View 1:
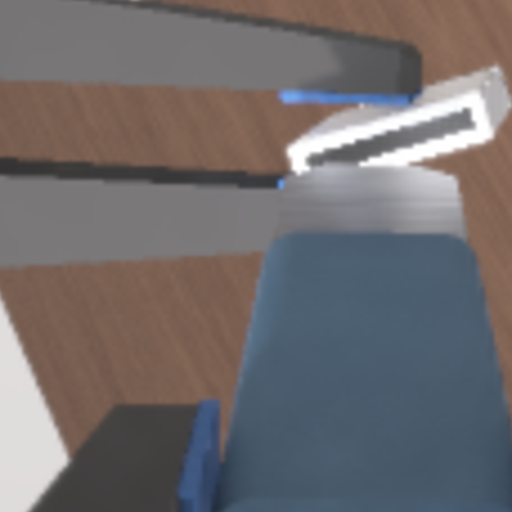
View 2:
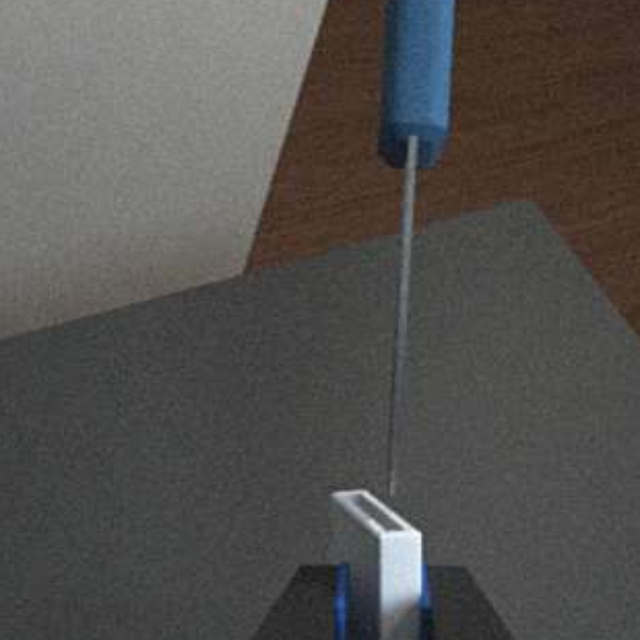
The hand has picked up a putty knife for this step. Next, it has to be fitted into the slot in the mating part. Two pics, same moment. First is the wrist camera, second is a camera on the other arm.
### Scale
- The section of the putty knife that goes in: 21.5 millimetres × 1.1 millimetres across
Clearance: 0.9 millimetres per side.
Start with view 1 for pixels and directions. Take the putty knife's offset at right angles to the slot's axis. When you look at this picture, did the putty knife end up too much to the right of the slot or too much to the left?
left
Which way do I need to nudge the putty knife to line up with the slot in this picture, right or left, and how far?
Right, 2.1 mm
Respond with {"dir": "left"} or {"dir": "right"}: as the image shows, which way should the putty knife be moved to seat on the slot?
{"dir": "right"}
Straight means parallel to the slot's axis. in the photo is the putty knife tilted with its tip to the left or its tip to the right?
left
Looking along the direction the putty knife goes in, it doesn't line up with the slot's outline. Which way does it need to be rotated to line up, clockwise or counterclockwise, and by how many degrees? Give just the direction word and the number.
counterclockwise 18
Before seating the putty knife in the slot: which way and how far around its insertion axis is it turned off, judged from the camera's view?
clockwise 18°
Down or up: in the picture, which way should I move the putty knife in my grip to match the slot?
up
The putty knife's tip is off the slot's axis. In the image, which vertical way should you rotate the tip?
Down
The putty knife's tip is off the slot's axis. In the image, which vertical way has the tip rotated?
Up
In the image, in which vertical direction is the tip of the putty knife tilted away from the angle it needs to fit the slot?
Up
